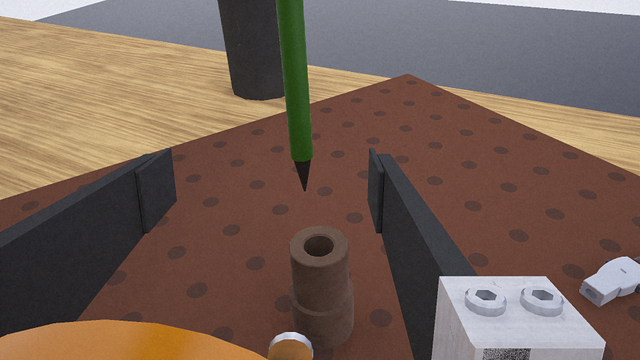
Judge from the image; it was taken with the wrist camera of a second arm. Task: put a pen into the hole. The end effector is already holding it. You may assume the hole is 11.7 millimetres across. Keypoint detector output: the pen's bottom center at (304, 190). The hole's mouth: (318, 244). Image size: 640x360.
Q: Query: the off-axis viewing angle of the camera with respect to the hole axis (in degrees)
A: 47
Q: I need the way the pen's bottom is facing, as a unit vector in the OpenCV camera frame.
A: [0.04, 0.83, 0.56]
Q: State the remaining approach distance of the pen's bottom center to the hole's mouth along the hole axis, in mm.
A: 25.4 mm
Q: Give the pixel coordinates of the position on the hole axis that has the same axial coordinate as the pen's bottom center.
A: (315, 191)
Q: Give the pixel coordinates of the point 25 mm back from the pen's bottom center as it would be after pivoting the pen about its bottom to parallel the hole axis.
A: (300, 128)
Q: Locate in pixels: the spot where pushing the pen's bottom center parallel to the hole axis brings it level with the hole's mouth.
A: (308, 243)
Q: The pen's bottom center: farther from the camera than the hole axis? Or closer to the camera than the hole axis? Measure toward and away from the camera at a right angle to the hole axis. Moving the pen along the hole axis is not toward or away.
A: farther
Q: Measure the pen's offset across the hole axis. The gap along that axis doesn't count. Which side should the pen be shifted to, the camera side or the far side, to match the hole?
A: The camera side, 1.1 mm.
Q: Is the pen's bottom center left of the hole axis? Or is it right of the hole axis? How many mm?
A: 3.8 mm left
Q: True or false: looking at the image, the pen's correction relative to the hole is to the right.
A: True
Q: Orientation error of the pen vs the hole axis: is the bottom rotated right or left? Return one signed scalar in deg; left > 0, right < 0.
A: 0
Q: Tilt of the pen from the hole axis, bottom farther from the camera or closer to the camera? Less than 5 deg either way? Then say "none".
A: none
